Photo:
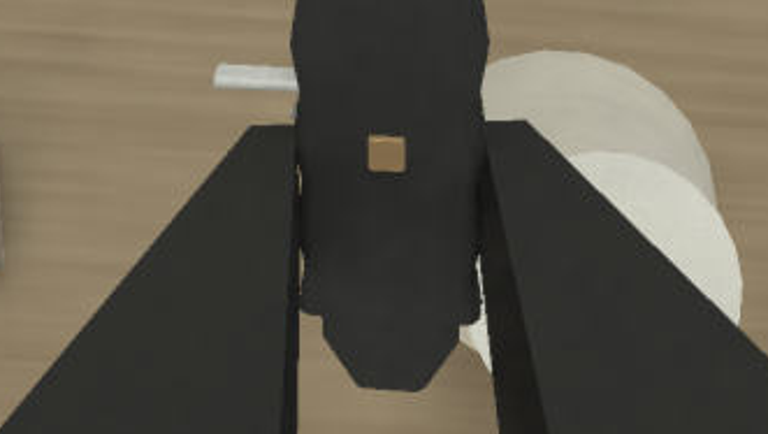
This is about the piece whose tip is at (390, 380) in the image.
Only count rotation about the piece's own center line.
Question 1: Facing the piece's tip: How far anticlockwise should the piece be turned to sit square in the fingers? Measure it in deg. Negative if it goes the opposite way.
-8.2

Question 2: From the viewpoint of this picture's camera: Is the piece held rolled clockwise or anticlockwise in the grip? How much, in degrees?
Clockwise, 8.2°

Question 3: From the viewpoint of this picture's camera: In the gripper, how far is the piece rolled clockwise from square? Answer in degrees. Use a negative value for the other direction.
+8.2
